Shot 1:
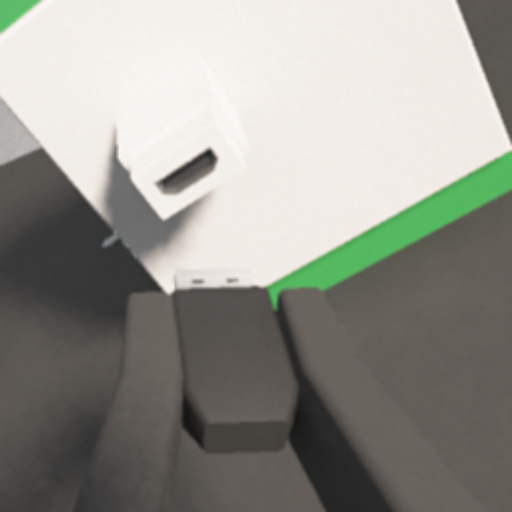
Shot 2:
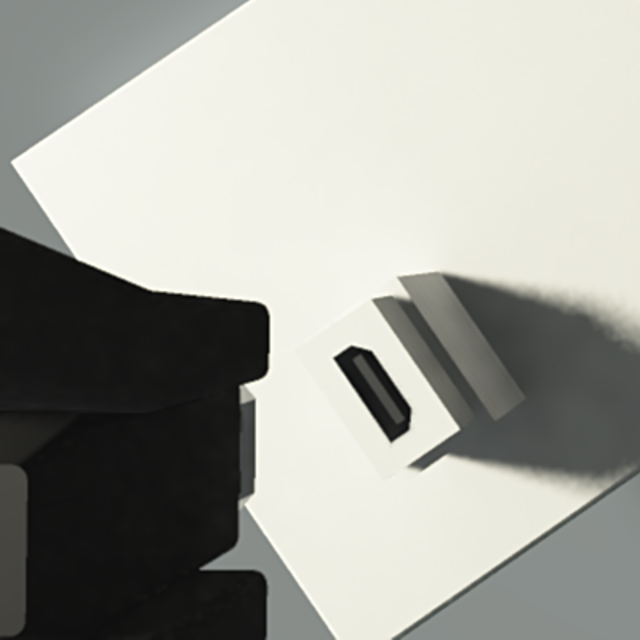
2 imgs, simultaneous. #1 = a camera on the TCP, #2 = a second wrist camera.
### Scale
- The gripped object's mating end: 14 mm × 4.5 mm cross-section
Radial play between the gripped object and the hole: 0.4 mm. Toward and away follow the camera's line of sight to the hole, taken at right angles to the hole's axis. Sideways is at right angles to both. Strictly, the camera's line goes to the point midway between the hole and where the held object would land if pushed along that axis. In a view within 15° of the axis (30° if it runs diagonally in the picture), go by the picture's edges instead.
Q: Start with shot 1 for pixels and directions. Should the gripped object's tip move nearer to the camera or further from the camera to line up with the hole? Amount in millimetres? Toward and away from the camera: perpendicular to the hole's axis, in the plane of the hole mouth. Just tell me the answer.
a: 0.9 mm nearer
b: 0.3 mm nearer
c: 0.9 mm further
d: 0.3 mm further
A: c
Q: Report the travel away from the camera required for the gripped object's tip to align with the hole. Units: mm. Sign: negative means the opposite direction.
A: 0.9
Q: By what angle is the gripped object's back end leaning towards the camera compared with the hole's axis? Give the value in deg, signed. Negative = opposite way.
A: 0
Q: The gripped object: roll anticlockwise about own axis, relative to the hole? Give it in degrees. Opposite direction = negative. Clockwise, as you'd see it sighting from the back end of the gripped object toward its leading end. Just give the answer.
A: -35
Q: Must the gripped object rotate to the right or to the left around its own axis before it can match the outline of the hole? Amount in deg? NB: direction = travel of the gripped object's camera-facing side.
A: left, 35 degrees
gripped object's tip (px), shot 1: [211, 277]
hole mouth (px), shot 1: [188, 174]
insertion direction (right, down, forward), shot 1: [-0.04, -0.66, 0.75]
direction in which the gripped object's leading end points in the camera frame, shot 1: [-0.04, -0.66, 0.75]
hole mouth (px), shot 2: [376, 390]
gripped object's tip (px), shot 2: [235, 445]
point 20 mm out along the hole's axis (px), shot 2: [324, 412]
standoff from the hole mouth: 42.5 mm
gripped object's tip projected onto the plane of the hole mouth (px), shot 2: [370, 389]
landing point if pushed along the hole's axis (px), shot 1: [188, 170]
